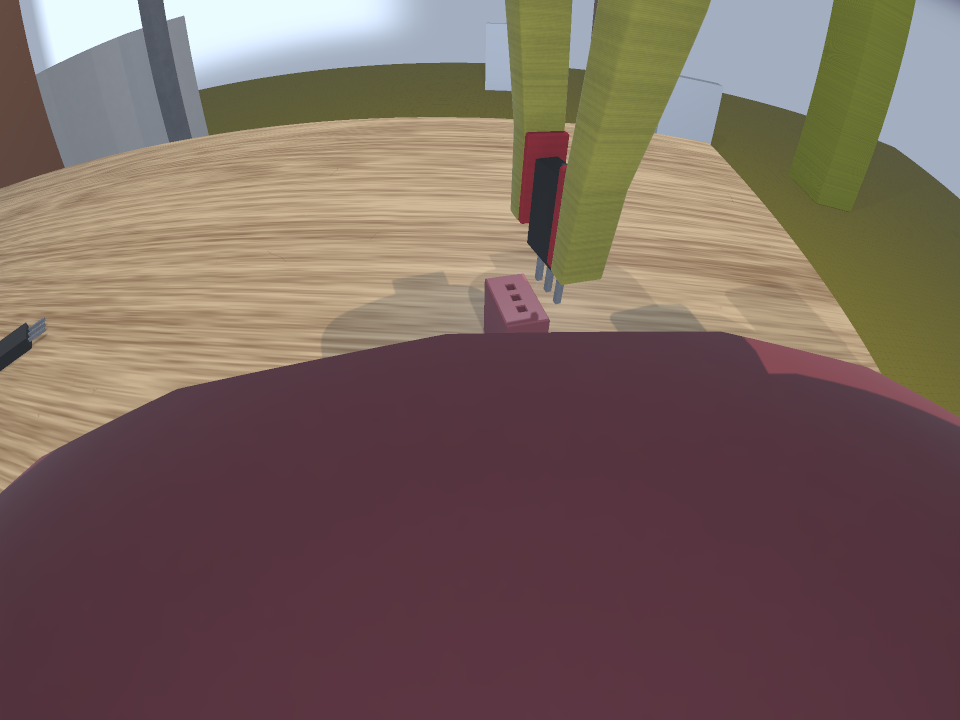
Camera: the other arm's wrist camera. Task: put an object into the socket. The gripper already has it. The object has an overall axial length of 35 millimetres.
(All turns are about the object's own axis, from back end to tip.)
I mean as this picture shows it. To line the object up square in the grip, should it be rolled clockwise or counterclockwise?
clockwise

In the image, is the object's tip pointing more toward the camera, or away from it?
away

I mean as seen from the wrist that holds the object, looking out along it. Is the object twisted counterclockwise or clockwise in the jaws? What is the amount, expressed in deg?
counterclockwise, 6°

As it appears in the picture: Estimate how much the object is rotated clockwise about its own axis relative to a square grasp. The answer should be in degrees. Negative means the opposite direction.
-6
